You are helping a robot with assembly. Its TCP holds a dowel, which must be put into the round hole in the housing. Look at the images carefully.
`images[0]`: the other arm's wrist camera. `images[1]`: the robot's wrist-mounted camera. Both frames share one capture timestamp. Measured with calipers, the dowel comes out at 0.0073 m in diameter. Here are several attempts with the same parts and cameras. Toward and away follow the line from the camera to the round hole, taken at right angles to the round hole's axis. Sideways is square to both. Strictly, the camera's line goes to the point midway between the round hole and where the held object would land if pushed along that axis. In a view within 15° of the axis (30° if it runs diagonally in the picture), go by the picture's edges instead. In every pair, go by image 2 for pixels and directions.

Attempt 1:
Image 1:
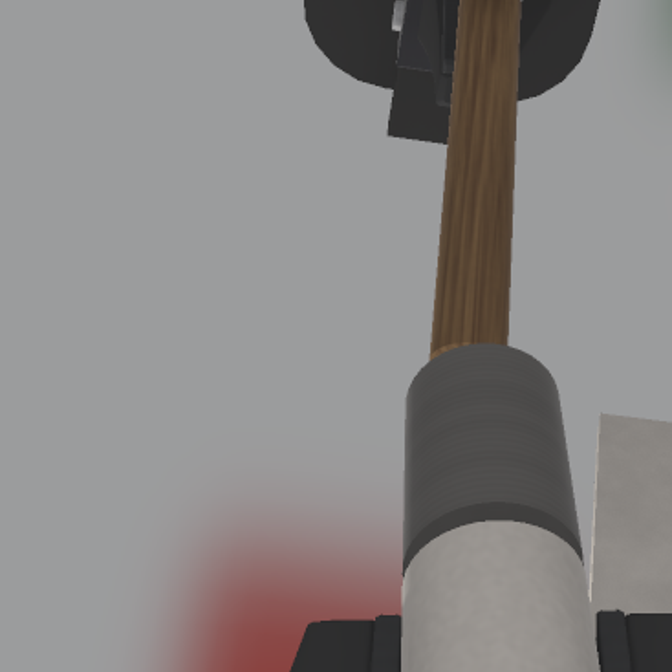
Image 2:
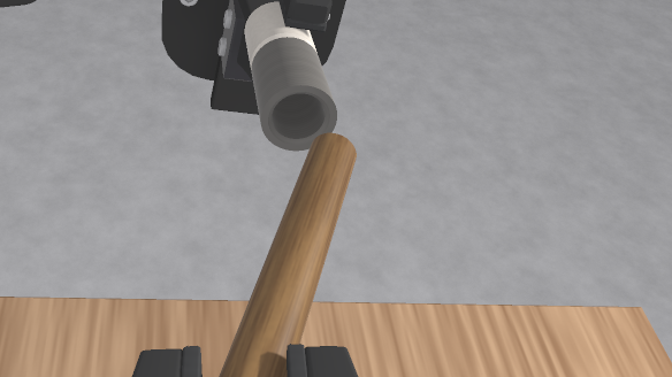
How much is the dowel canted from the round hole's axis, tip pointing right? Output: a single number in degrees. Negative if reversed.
21
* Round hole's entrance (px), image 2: (299,118)
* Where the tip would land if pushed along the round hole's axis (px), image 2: (322,116)

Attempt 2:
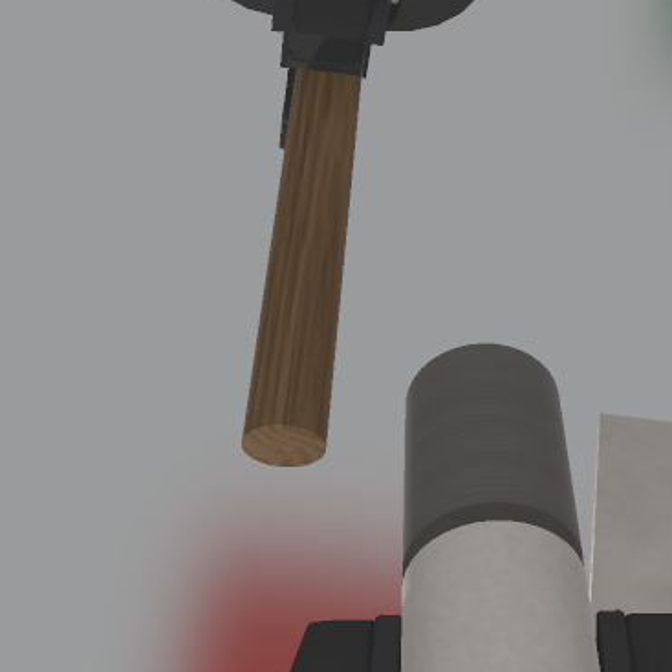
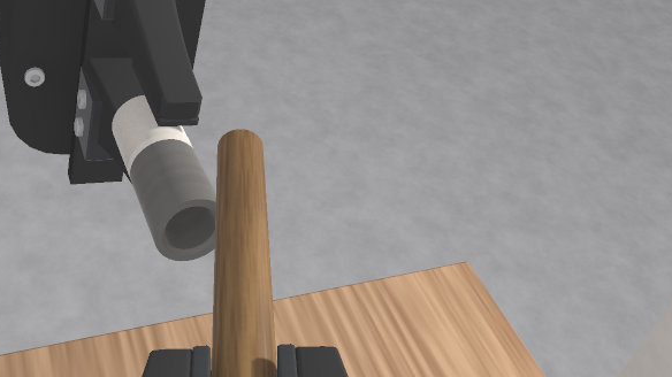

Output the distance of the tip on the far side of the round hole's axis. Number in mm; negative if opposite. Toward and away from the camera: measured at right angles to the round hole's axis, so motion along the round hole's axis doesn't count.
-12.3

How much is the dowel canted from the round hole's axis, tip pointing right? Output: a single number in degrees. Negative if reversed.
18
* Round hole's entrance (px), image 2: (192,230)
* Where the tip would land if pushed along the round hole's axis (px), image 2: (236,142)

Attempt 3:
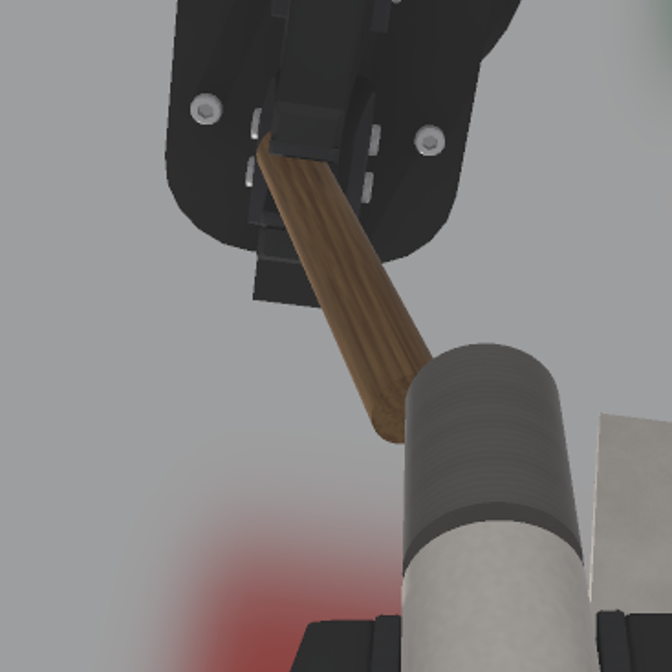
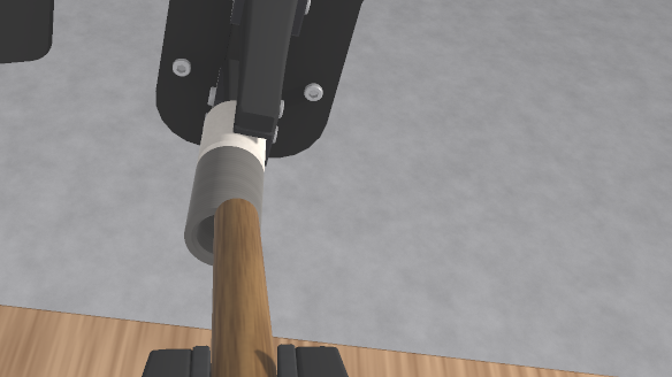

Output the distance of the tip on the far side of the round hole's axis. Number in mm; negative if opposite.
-5.8

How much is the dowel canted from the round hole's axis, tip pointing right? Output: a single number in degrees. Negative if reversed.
-3
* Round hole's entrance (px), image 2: (222,238)
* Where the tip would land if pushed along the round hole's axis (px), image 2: (237,212)
